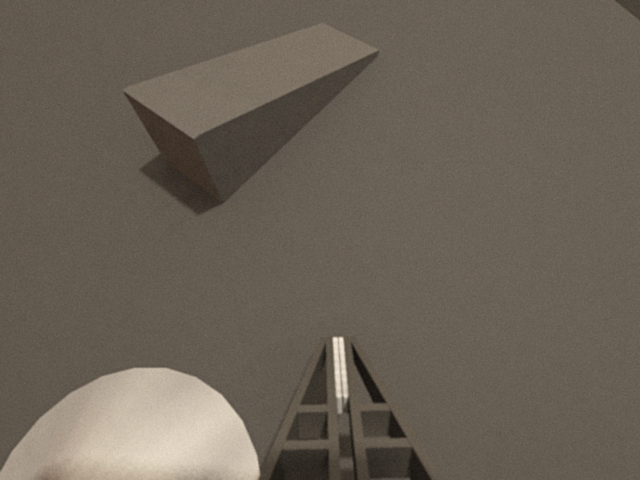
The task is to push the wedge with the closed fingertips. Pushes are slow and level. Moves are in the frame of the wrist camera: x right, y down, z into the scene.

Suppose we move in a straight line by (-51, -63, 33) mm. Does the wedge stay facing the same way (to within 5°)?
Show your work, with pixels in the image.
The push goes from (338, 344) to (193, 143).
In the image, it goes mostly up.
The center of mass is at (252, 102). Projected to the push's height, it's at (253, 107).
The push's line passes left of the center of mass.
Pushing up, left of the center of mass, turns it clockwise.
Answer: No
